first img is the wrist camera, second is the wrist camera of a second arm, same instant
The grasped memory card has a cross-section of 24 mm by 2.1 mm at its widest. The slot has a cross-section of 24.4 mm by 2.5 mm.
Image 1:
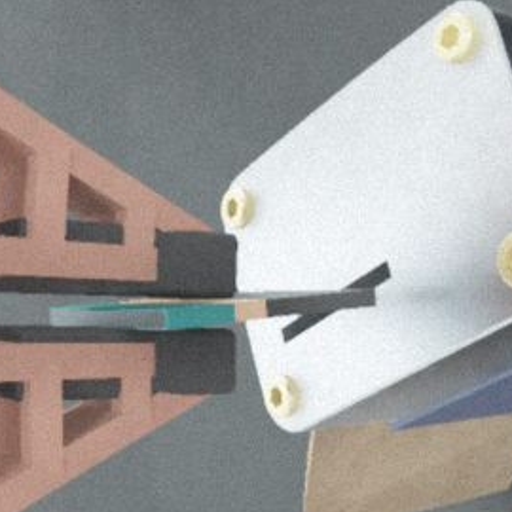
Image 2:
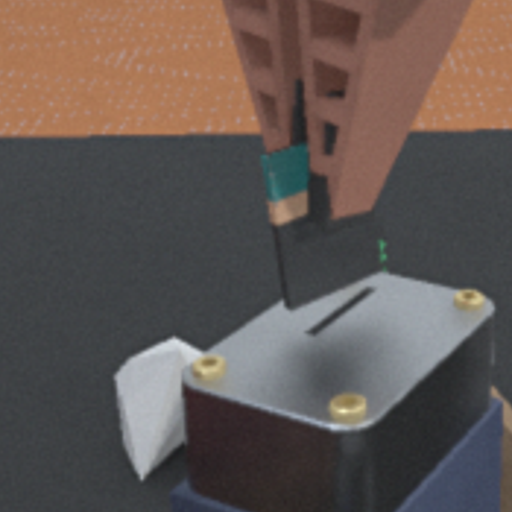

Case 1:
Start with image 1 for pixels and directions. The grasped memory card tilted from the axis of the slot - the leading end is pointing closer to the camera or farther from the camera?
farther

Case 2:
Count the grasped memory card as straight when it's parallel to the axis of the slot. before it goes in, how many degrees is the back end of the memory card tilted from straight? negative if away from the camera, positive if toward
+5°

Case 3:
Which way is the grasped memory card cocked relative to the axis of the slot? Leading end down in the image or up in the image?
up

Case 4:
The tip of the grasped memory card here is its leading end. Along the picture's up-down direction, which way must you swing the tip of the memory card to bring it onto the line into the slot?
Downward

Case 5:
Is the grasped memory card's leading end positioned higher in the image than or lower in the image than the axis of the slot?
higher

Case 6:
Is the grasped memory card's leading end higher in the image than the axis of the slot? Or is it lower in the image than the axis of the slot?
higher

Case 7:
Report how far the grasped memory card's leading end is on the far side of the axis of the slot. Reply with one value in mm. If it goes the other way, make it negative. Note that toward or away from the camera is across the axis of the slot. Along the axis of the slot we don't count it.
-1.7

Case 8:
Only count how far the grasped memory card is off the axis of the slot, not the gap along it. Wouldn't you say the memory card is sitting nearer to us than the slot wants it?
Yes

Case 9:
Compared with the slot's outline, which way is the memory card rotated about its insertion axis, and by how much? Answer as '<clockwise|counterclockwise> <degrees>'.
clockwise 22

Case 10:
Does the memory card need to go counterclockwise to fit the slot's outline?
Yes

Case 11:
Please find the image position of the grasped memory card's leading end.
x=308, y=298

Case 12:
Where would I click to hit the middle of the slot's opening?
x=332, y=304

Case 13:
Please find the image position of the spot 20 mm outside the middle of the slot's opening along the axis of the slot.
x=209, y=306

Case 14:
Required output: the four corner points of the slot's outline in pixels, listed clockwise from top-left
x=279, y=328, x=387, y=258, x=392, y=277, x=284, y=345

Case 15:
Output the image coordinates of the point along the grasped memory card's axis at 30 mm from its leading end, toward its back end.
x=117, y=317

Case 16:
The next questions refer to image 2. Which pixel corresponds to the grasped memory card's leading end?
x=337, y=289

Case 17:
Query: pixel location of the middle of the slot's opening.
x=342, y=310

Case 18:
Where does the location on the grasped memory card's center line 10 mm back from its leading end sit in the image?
x=331, y=243

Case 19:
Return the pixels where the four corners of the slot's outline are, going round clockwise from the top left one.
x=303, y=333, x=367, y=286, x=377, y=288, x=314, y=336

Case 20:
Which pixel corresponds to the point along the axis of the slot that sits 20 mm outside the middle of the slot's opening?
x=341, y=218

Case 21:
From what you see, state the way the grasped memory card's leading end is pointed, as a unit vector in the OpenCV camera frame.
[0.09, 0.94, 0.34]

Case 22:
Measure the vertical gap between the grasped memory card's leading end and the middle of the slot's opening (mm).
5.5 mm

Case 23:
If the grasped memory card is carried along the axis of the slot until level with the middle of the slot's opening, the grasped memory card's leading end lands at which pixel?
x=338, y=314

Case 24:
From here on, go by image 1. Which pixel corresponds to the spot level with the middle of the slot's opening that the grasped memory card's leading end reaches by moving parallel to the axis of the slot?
x=340, y=297

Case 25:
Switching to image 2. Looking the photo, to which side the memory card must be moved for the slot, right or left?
Right
